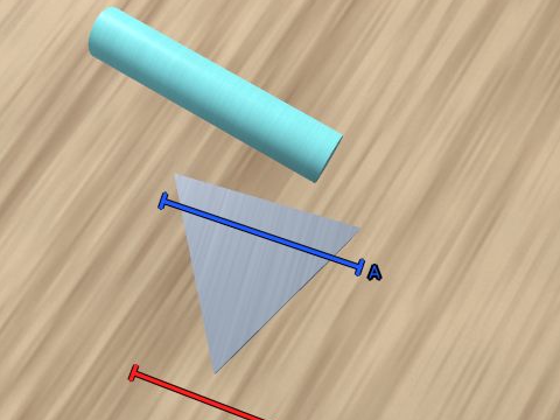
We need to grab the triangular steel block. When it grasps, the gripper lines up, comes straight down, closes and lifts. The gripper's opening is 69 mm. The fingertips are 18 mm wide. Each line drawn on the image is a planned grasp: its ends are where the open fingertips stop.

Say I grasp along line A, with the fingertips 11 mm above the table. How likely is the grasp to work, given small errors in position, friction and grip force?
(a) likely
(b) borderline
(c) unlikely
a
